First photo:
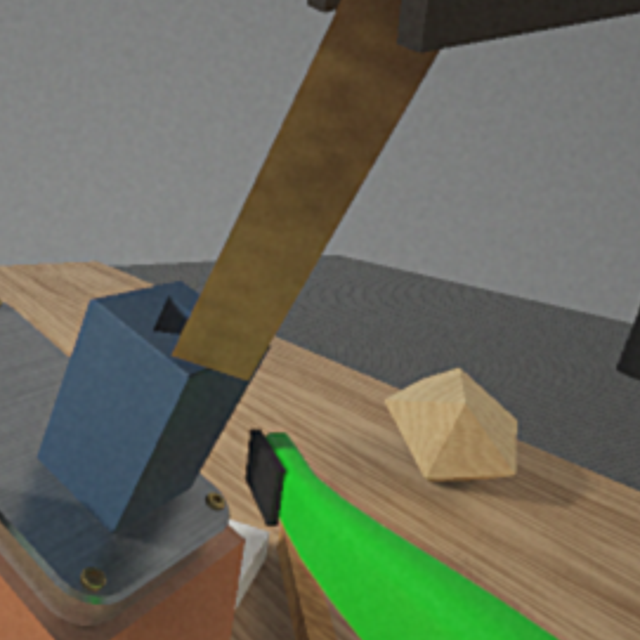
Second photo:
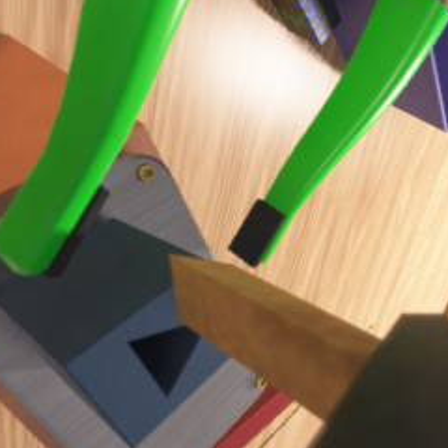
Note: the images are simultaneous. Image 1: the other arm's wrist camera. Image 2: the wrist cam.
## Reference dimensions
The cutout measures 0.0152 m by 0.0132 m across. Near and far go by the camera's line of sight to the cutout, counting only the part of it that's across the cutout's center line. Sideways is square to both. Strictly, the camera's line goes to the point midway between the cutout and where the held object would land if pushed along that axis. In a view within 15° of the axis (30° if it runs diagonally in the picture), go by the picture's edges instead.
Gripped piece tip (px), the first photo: (208, 355)
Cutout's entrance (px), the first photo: (184, 322)
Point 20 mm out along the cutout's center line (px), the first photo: (233, 213)
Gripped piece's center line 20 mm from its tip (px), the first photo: (270, 237)
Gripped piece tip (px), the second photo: (194, 279)
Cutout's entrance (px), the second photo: (170, 351)
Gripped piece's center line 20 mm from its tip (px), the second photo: (263, 318)
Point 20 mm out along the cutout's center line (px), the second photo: (237, 398)
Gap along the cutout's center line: 3 mm
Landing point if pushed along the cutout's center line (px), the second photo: (187, 275)
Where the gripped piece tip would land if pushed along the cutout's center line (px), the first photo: (201, 369)
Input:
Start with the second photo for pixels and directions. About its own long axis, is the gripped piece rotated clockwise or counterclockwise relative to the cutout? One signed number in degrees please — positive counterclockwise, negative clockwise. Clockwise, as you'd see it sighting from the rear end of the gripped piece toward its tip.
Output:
-17.9
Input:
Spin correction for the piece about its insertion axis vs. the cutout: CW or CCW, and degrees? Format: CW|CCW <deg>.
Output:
CCW 17.9
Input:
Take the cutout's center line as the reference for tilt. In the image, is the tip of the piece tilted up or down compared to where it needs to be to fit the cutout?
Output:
up
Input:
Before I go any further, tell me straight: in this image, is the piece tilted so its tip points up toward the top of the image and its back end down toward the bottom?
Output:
Yes
